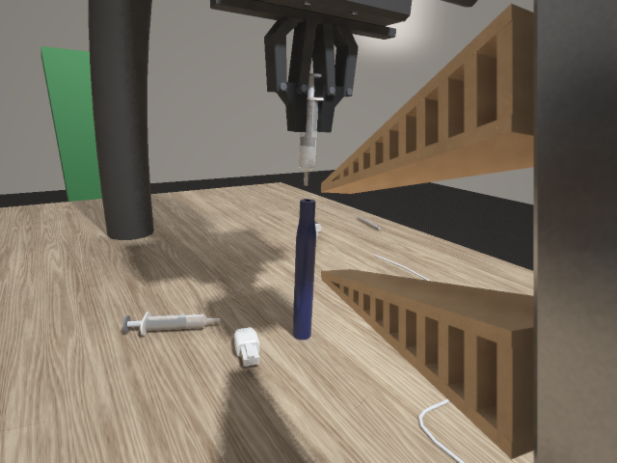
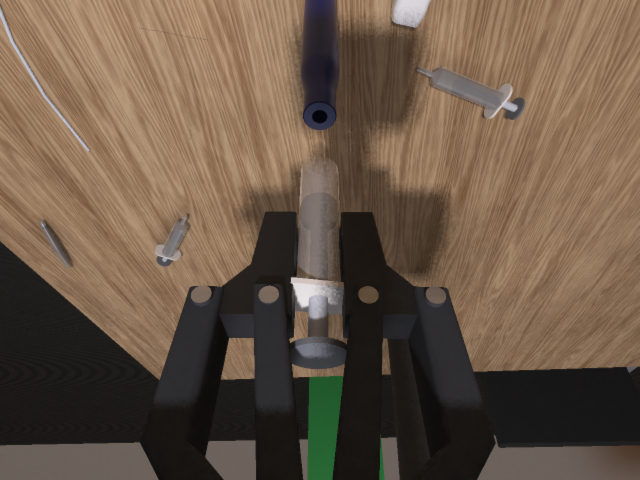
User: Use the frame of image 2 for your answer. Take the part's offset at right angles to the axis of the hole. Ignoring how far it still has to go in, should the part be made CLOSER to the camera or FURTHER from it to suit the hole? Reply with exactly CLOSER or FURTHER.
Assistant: CLOSER
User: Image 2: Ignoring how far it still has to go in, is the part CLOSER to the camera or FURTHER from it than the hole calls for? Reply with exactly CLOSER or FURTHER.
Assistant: FURTHER
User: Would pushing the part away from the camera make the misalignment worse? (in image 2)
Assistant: Yes
